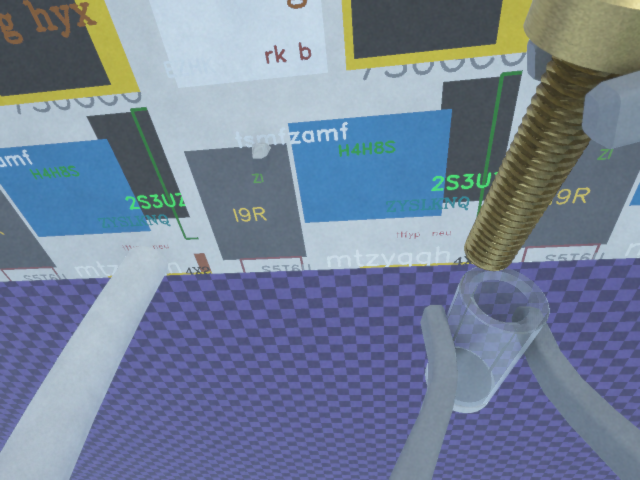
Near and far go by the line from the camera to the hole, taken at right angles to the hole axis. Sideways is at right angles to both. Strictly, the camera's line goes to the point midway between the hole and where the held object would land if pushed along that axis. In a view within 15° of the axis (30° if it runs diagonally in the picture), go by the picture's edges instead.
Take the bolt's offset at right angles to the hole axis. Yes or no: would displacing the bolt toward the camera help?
Yes

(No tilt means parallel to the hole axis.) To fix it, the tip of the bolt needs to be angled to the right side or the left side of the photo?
It needs to be angled to the right side.

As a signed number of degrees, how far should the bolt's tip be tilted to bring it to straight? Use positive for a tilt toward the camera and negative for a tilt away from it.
+6°

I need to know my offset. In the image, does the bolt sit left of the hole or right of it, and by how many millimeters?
Left of it, 9.7 mm

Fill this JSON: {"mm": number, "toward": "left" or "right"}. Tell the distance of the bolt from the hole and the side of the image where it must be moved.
{"mm": 9.7, "toward": "right"}
